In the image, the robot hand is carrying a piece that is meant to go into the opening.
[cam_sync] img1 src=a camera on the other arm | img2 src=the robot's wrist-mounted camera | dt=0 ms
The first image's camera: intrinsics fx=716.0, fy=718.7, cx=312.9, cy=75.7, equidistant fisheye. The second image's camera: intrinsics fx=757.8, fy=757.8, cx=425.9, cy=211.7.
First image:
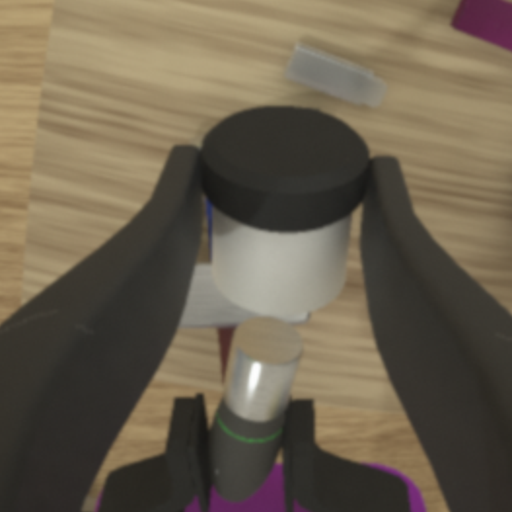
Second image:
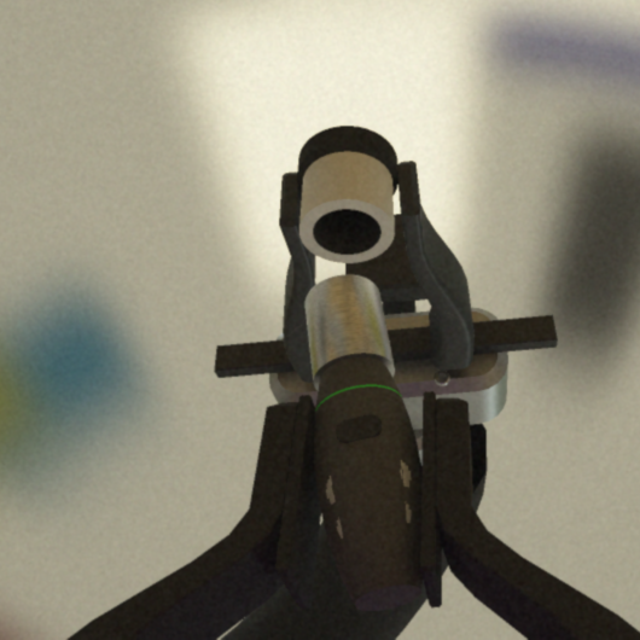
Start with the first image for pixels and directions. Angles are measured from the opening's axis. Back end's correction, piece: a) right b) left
a
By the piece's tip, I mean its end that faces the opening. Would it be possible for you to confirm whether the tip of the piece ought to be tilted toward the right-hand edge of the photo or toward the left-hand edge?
It ought to be tilted toward the left-hand edge.
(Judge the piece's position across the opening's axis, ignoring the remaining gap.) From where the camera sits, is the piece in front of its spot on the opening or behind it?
behind
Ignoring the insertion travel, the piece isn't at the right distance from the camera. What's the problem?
It's too far from the camera.
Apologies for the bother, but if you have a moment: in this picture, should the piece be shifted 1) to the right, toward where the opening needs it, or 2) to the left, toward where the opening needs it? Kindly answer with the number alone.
1
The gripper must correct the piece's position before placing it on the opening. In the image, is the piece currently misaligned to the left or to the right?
To the left
